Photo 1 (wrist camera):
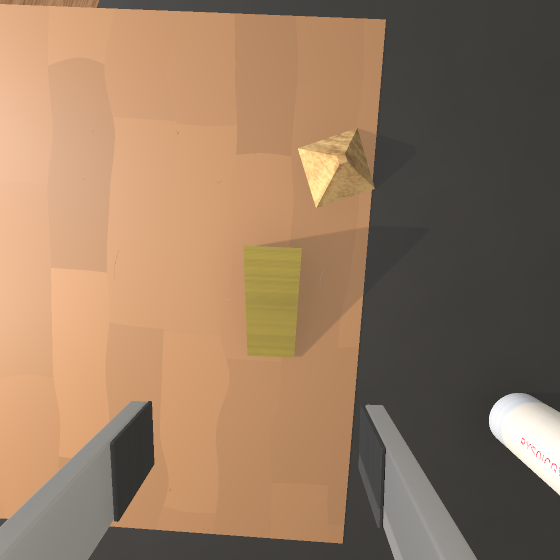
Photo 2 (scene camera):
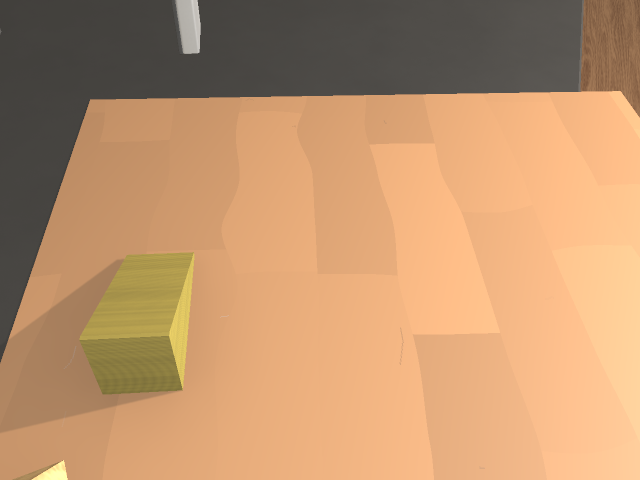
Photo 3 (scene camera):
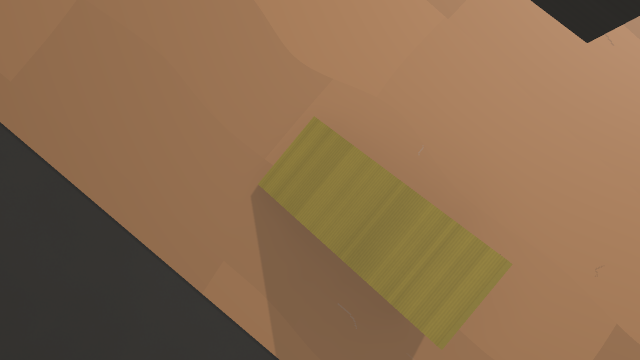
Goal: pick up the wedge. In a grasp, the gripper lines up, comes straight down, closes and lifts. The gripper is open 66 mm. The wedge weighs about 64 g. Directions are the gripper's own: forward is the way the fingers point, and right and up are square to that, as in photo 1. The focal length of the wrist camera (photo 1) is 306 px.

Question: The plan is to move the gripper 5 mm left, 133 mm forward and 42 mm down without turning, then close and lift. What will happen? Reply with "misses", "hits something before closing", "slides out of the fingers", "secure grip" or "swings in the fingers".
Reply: misses

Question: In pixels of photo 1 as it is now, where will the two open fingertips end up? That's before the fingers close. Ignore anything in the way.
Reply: [224, 381] and [310, 382]

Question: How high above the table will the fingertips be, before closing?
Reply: 7 mm
